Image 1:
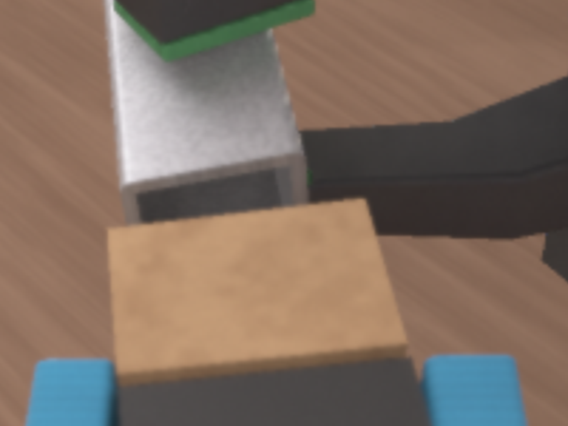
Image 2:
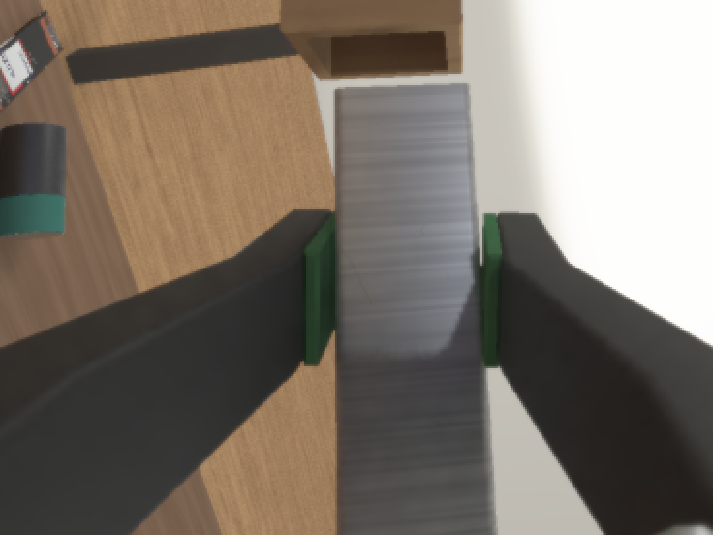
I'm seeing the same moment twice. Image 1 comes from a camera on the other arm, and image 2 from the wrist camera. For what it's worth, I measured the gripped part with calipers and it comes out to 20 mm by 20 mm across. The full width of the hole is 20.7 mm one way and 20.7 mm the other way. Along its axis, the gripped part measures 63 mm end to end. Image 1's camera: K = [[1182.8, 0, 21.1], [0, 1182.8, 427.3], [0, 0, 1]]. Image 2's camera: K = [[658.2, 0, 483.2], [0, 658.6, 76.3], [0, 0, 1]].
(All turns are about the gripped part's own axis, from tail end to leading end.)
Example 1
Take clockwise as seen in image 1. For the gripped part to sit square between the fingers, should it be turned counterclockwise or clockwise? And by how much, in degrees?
clockwise, 4 deg

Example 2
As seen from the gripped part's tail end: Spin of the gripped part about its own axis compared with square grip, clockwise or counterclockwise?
clockwise

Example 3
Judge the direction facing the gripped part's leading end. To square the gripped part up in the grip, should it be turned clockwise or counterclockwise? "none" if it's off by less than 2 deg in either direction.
clockwise

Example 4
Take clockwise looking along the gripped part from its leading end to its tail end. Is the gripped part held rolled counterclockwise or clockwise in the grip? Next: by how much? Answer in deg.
counterclockwise, 4 deg
